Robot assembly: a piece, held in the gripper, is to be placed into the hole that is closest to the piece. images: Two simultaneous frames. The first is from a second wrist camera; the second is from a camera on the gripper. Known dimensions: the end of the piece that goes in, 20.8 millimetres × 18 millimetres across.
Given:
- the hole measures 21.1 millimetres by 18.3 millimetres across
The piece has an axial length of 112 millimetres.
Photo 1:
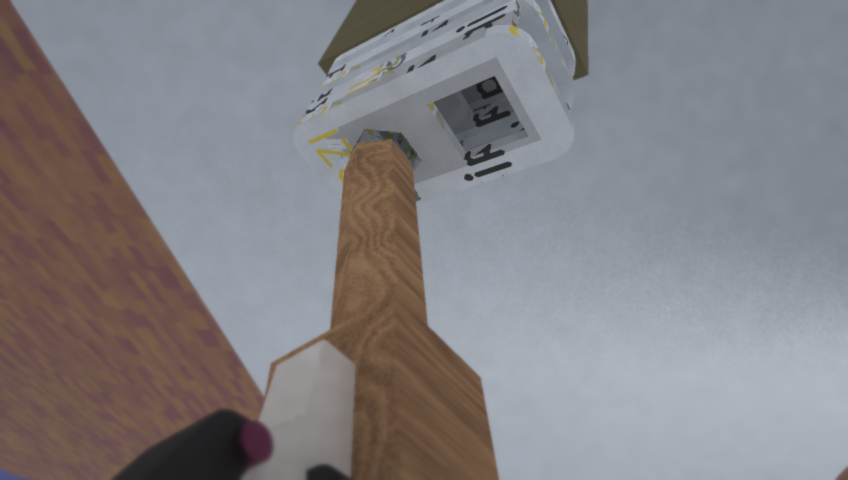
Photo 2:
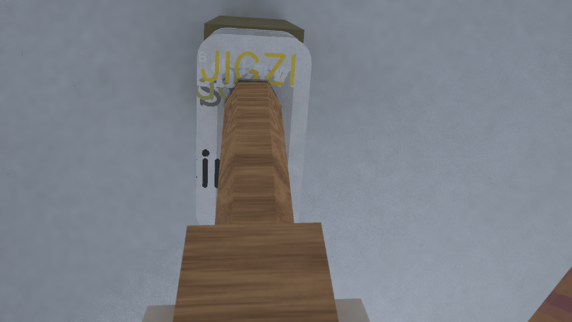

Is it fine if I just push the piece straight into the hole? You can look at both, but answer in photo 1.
Not yet. Swing the piece's tail end 10.5° left and 14.2° away from the camera, pivoting on its tip. Turn it 3.3° clockwise, as seen from its tail end. Move the piece 1.1 mm right and 1.1 mm towards the camera. Then slide it straight in.
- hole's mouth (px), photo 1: (385, 156)
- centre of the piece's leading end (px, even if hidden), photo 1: (378, 166)
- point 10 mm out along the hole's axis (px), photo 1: (377, 177)
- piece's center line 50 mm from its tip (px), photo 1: (378, 274)
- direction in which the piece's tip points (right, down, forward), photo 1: [-0.06, -0.59, 0.80]
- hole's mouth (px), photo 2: (252, 105)
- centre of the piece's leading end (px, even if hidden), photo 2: (252, 103)
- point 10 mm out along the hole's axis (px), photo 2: (252, 110)
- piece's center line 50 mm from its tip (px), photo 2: (254, 190)
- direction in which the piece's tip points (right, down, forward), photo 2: [-0.06, -0.59, 0.80]
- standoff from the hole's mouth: 4.2 mm
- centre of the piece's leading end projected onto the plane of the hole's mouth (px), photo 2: (252, 101)
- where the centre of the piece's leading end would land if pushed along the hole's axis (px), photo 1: (381, 157)
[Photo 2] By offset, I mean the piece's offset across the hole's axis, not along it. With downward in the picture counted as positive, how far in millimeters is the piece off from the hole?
-1.5 mm
